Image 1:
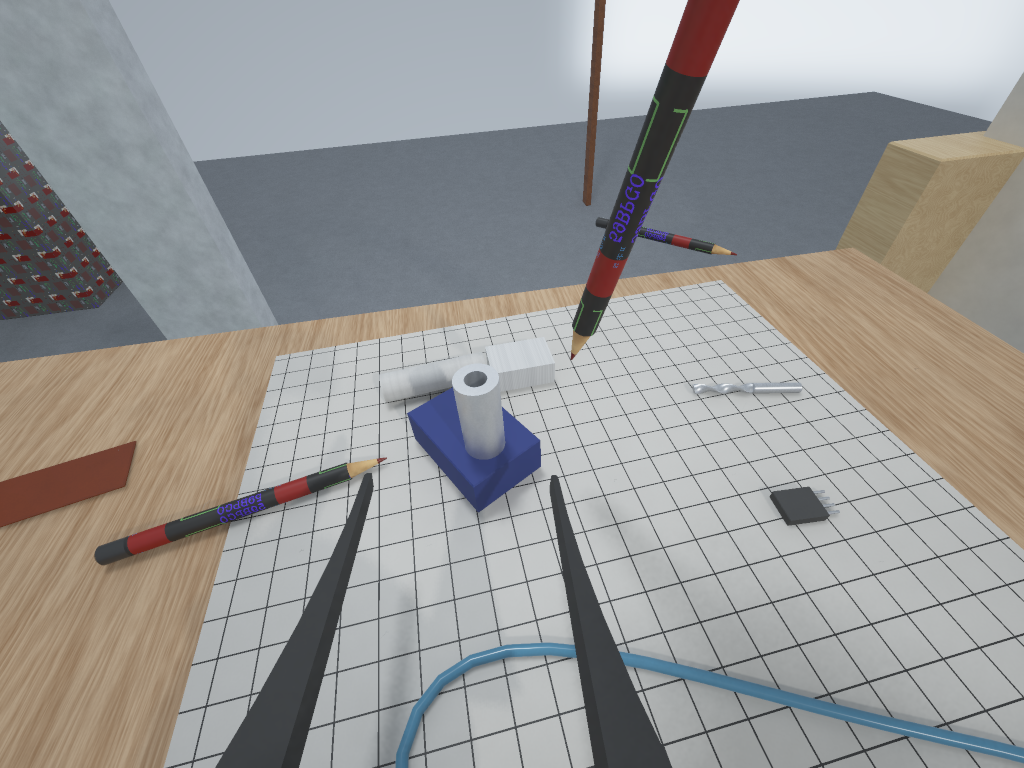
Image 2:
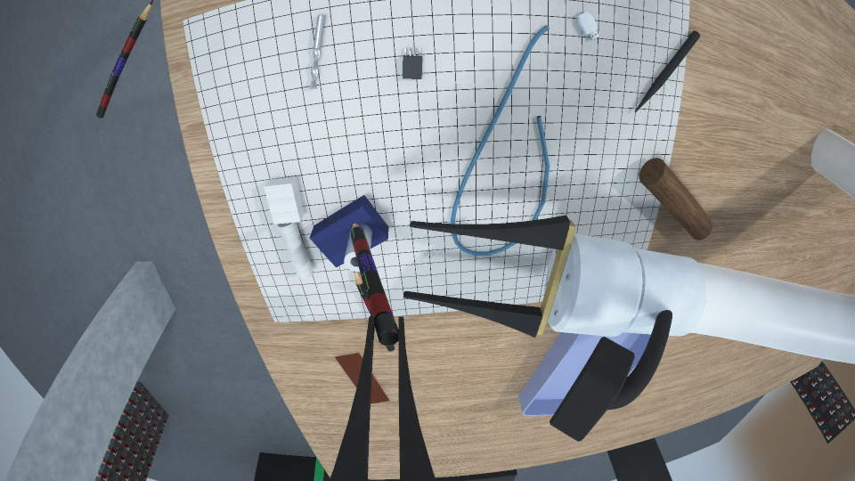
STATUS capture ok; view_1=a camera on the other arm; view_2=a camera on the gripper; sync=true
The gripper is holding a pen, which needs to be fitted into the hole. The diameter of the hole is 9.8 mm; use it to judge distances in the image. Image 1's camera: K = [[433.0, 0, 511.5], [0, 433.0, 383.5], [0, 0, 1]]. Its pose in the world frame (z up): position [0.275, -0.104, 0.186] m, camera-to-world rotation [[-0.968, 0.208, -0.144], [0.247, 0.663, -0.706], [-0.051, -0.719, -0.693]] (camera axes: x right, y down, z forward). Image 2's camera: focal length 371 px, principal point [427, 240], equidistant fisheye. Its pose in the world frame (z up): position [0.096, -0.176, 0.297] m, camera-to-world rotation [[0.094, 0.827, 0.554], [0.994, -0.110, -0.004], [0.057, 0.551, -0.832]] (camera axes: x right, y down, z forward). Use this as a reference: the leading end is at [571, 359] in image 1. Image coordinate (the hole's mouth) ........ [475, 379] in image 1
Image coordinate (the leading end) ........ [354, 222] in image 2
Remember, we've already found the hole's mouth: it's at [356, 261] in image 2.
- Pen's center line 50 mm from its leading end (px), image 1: [610, 260]
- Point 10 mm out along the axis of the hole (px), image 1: [472, 360]
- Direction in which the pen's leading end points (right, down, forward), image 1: [-0.13, 0.56, 0.82]
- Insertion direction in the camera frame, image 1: [0.05, 0.72, 0.69]
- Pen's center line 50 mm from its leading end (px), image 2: [363, 253]
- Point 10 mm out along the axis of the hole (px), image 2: [355, 269]
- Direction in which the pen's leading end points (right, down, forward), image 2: [-0.28, -0.41, 0.87]
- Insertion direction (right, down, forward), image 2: [-0.06, -0.55, 0.83]
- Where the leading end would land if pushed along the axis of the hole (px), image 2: [355, 218]
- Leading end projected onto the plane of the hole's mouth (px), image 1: [570, 370]
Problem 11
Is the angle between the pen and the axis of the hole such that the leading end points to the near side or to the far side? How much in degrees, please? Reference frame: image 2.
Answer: Far side, 12 degrees
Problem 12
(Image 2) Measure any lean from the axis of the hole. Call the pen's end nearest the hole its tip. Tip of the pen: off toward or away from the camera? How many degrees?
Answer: Away, 12°
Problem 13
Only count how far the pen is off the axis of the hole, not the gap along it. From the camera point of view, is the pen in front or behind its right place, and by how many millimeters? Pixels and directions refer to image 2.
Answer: In front, 39 mm
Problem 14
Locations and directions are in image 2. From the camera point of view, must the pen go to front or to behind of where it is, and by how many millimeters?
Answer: To behind, 39 mm
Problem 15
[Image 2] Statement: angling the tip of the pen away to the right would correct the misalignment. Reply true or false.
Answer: true
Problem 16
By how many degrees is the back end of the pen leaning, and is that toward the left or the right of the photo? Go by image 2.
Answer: 11°, toward the right.
